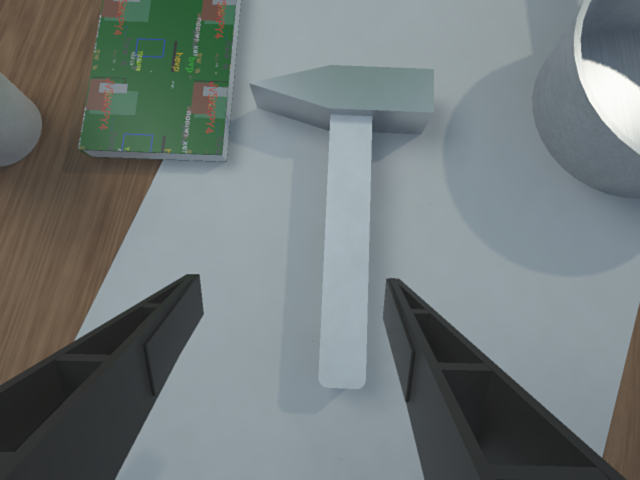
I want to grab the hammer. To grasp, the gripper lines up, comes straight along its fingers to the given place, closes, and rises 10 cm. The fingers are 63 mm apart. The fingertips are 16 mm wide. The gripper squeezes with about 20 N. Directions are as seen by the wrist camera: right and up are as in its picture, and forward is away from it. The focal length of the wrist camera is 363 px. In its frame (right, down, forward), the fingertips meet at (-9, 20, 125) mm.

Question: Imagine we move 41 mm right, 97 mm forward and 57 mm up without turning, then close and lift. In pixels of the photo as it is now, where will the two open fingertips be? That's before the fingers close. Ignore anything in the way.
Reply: (320, 177) and (423, 179)

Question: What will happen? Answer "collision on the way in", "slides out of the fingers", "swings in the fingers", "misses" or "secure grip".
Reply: swings in the fingers

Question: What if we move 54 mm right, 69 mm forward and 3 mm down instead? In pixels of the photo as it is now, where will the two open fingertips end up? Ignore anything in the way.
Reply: (345, 280) and (463, 283)

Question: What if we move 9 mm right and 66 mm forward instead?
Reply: (259, 275) and (378, 278)

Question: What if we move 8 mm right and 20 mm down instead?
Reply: (225, 351) and (407, 355)
